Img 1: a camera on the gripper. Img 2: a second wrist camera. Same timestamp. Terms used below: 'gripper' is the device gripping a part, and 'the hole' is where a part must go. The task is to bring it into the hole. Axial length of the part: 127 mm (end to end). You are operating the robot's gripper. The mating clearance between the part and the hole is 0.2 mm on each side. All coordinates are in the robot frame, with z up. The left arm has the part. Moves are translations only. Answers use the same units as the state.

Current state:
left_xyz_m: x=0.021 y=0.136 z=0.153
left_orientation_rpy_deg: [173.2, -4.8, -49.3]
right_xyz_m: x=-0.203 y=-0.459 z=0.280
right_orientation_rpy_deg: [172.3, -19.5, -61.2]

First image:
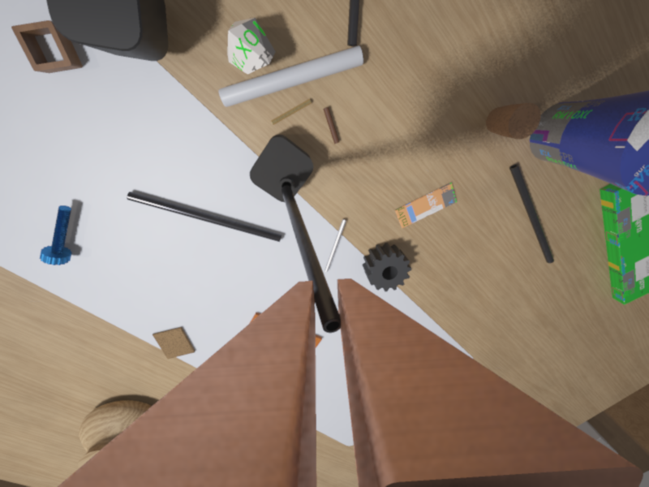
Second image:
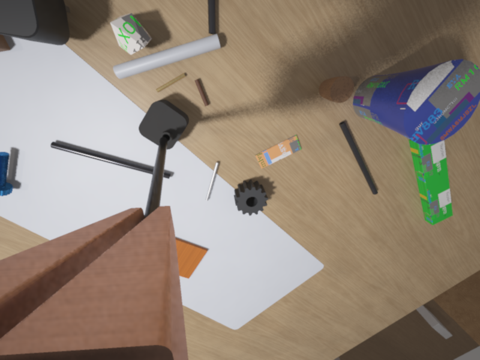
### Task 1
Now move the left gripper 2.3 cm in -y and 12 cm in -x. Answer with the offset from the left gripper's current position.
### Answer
x=-0.120 y=-0.023 z=0.000
